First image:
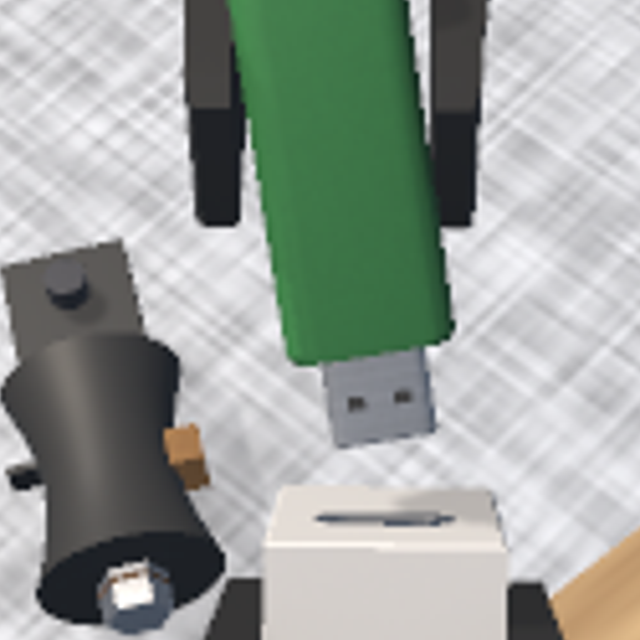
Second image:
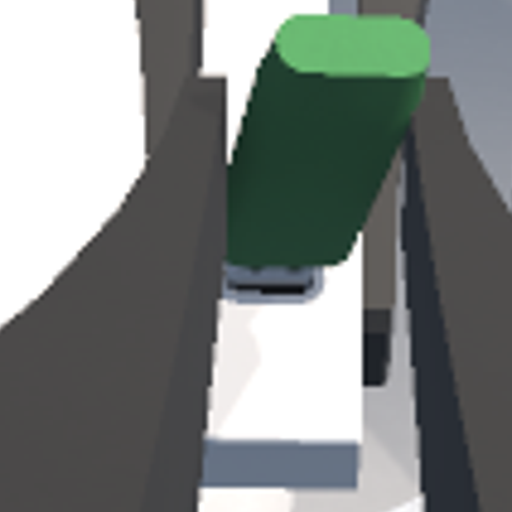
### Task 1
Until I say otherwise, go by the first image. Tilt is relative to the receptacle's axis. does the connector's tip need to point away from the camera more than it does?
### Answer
no

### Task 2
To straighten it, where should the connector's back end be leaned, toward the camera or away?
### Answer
It should be leaned away from the camera.

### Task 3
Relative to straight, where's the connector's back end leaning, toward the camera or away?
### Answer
It's leaning toward the camera.

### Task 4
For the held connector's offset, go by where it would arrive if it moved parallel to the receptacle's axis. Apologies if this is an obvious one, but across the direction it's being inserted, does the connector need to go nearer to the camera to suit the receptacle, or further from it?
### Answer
nearer

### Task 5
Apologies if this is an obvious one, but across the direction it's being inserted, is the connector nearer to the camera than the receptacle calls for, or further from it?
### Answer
further

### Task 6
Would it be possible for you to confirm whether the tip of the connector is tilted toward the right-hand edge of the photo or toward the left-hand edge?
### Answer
It is tilted toward the right-hand edge.

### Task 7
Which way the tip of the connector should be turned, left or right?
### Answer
It should be turned to the left.
